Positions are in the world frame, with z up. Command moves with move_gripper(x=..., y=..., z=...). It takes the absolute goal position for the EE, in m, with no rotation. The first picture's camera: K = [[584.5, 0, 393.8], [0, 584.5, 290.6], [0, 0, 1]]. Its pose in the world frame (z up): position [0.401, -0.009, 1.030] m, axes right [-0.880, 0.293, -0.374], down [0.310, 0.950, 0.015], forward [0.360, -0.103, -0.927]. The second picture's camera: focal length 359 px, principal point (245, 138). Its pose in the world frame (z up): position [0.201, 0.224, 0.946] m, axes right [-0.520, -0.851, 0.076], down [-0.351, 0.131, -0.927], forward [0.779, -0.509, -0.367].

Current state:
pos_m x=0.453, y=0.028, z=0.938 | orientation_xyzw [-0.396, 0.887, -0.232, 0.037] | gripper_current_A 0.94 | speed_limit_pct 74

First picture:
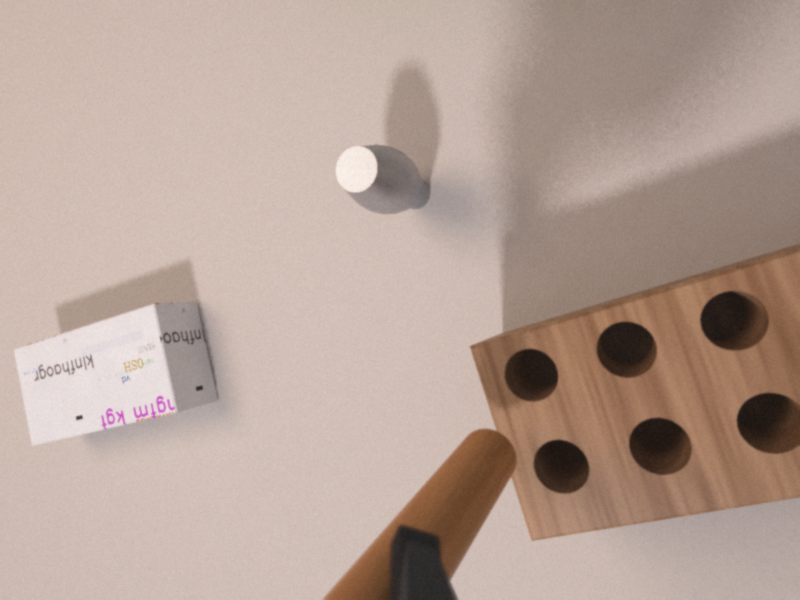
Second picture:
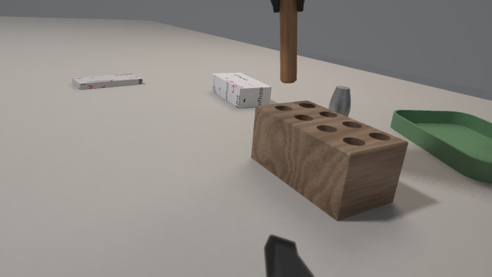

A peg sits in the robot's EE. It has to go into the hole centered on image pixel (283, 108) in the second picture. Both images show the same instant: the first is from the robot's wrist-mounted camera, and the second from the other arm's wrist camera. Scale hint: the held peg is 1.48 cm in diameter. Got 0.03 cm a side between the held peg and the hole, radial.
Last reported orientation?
[-0.396, 0.887, -0.232, 0.037]
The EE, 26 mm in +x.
move_gripper(x=0.479, y=0.028, z=0.938)
